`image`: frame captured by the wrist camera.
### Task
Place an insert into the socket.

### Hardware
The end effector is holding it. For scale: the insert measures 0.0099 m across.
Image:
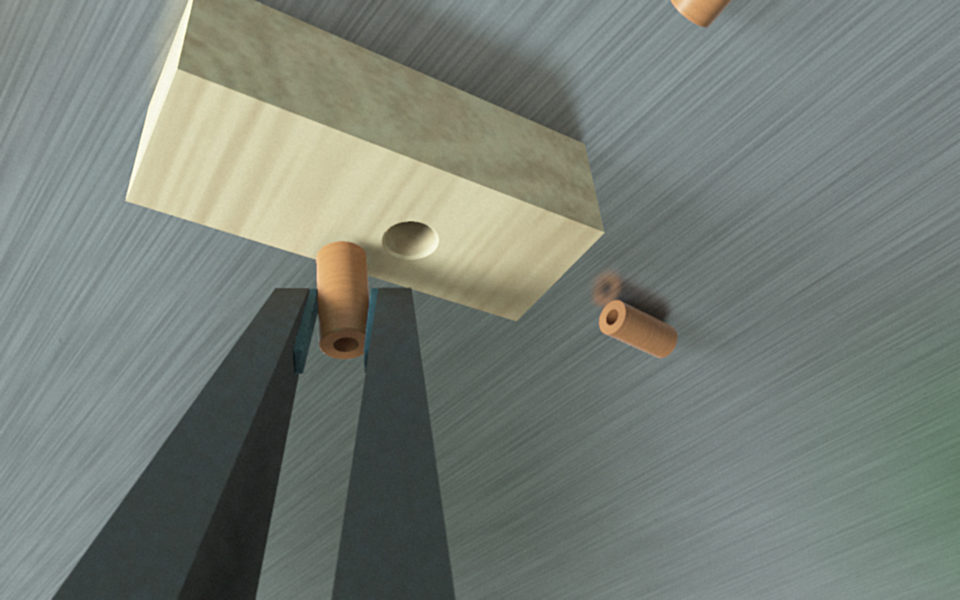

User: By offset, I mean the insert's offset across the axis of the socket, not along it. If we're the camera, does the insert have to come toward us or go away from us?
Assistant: toward us
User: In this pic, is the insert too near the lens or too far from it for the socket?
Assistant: Too far
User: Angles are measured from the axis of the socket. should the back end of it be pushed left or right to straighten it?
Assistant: left
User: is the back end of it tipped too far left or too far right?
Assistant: right
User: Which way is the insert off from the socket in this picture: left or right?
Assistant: left
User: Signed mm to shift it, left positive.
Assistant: -13.8 mm
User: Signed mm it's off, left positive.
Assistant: 13.8 mm
